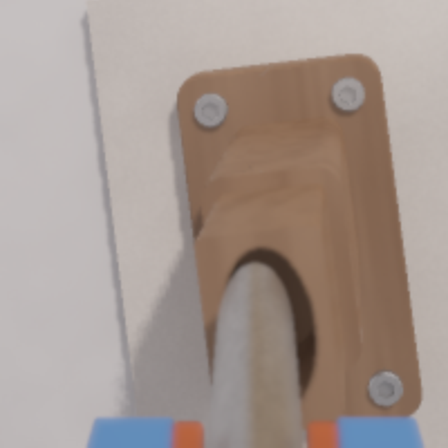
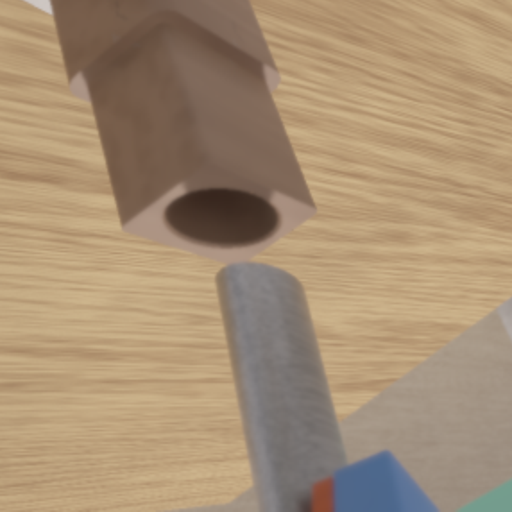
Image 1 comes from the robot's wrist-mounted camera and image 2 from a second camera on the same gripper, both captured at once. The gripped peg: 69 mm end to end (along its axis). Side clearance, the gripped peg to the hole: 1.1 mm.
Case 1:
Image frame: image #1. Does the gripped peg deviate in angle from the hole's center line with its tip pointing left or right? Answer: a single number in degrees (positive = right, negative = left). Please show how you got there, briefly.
Tip at (255, 339)
20 mm back along its center line: (255, 439)
If it were straight, that would be at (235, 425)
The difference has a component of 22.7 px right
At about 12.48 px/mm, that's 22.7 / 12.48 = 1.8 mm
Its tail end leans asin(1.8 / 20) = 5° that way, so its tip points left
Answer: -5
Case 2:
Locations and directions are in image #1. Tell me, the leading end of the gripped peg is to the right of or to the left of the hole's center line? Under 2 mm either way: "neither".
neither
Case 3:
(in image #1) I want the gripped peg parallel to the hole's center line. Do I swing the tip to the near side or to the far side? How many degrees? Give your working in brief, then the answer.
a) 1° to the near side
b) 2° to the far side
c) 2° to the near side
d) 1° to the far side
If it were straight, the gripped peg would be seen about 20° from end-on
It's seen about 22° from end-on
Its tail end leans 22 - 20 = 2° to the far side, so its tip points to the near side
Answer: b
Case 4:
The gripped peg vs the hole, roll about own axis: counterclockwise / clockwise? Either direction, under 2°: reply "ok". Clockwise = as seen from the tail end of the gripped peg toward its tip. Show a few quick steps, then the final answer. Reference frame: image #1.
Across its tip, its midline runs from (216, 339) to (293, 339)
Matched to the hole, that would run from (217, 344) to (293, 334)
So it's rolled about 7° clockwise
Answer: clockwise
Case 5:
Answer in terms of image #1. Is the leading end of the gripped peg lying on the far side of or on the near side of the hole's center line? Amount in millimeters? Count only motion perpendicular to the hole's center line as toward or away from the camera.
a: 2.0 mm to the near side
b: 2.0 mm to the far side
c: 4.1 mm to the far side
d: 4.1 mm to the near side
a
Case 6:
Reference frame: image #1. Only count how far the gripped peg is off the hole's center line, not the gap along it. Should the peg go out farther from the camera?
Yes
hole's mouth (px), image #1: (268, 331)
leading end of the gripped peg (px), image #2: (261, 287)
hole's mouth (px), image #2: (224, 219)
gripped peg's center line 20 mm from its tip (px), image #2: (301, 469)
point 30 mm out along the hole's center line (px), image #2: (309, 479)
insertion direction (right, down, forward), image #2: [-0.33, -0.75, 0.58]
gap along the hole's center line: 8.6 mm
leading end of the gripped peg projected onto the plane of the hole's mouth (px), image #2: (239, 222)
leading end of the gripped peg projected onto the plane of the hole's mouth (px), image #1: (262, 310)
